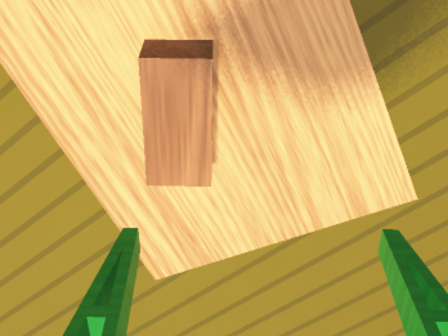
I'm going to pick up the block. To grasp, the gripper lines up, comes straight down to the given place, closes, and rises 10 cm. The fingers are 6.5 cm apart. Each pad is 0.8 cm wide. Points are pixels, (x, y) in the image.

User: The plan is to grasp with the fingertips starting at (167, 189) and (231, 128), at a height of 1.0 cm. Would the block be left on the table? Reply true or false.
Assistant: true
